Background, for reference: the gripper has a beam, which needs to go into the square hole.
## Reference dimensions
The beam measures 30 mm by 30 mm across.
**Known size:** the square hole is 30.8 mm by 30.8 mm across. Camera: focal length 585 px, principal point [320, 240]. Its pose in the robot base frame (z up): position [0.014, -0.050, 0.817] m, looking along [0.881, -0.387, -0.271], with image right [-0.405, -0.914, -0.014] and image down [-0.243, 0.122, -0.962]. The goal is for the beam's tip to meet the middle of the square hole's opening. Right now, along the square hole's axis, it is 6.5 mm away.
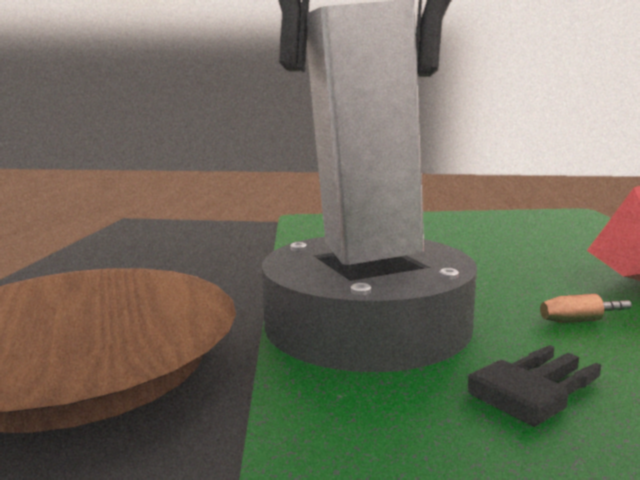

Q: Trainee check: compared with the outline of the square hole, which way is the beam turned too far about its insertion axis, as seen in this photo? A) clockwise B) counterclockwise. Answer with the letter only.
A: A

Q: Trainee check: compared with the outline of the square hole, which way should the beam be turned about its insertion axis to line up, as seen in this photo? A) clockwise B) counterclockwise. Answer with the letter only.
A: B

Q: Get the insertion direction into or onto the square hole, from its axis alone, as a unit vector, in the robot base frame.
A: [0.00, 0.00, -1.00]

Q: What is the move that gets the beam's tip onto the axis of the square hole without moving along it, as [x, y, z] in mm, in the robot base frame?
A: [2.2, 0.0, 0.0]

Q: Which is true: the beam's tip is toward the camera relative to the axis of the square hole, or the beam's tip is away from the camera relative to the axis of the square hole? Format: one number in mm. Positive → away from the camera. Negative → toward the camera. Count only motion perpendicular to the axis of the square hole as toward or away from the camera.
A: -1.9

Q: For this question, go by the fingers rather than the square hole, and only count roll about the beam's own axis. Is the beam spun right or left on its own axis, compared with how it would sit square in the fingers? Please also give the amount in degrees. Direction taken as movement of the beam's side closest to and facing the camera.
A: 21° right

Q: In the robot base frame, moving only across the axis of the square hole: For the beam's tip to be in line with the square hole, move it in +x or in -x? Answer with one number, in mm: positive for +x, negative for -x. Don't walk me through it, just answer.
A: +2.2

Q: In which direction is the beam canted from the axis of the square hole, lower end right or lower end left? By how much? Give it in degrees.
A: 4° right

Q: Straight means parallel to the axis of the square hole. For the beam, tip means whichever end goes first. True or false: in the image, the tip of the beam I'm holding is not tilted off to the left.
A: True

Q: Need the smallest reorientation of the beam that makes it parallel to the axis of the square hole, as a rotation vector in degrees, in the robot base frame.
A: [5, 0, 0]

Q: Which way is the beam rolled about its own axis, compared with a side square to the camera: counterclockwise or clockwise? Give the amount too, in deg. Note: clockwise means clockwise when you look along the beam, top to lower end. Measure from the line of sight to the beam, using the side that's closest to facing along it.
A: 16° counterclockwise

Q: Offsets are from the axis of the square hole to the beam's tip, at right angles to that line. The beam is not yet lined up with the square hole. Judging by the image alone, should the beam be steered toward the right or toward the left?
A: Toward the left

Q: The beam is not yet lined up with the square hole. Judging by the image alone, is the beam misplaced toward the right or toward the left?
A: Toward the right

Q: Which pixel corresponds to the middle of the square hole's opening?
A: [369, 261]

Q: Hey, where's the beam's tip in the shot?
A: [372, 246]

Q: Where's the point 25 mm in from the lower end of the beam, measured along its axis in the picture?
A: [368, 179]

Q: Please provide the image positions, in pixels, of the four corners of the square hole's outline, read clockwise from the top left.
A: [315, 255], [384, 245], [427, 267], [351, 279]

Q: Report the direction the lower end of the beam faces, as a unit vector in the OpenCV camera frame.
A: [0.09, 0.95, 0.30]

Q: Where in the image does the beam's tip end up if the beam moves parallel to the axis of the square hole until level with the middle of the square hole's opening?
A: [372, 262]

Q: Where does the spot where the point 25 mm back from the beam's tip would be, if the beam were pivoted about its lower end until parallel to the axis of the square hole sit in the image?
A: [373, 179]
